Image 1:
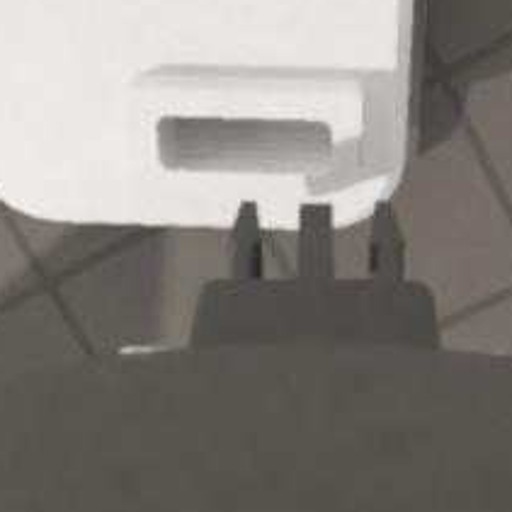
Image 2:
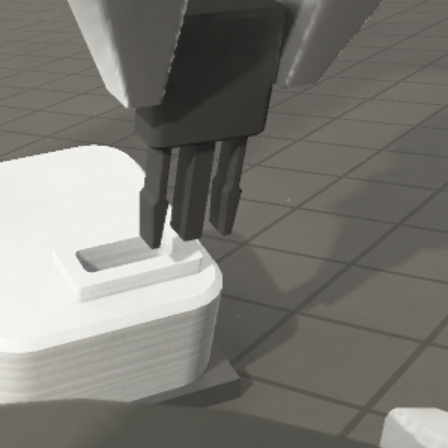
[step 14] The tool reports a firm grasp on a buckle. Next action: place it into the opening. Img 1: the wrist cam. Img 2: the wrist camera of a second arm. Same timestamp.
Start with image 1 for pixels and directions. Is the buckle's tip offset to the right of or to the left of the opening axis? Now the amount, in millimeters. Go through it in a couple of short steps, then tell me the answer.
Tip at (315, 223), opening at (243, 146)
Gap along the axis ≈ 6.2 mm
Pushed straight in, it lands at (319, 195)
Its miss has a component of 82.4 px to the right
Scale that way ≈ 8.88 px/mm
Offset = 82.4 / 8.88 = 9.3 mm
Final answer: 9.3 mm right
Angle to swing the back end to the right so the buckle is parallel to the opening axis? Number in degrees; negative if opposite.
-2
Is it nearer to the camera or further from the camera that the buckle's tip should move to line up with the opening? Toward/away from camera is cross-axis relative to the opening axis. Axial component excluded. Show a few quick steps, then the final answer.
Image 1: tip at (315, 223), opening at (243, 146)
Image 2: tip at (185, 234), opening at (127, 251)
Let g be the gap along the axis, d the offset away from image 1's camera, and s the offset to the right in image 1
s ≈ 9.3 mm
In image 1 it looks 6.4 mm out along the axis: 0.48 g + 0.88 d - 0.06 s = 6.4
In image 2 it looks 4.0 mm out along the axis: 0.78 g - 0.59 d + 0.19 s = 4.0
Solving: g = 6.3 mm, d = 4.5 mm
Final answer: nearer
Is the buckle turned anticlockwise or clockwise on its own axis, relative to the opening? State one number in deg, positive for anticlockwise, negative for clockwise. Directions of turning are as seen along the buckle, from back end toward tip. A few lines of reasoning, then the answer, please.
Across its tip, its midline runs from (241, 222) to (390, 224)
Matched to the opening, that would run from (241, 222) to (390, 224)
So it's rolled about 0°
Final answer: 0
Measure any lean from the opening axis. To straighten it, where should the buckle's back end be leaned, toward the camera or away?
It should be leaned away from the camera.
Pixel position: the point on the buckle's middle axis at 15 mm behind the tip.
(315, 290)
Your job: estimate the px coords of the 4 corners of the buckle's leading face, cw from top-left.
(240, 199), (391, 200), (389, 246), (241, 245)
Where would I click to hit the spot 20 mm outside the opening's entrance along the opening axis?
(221, 241)
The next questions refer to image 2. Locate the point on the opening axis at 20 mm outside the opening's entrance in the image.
(135, 161)
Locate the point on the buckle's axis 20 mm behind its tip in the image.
(199, 132)
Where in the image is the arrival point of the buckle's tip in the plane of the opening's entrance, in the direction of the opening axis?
(181, 260)
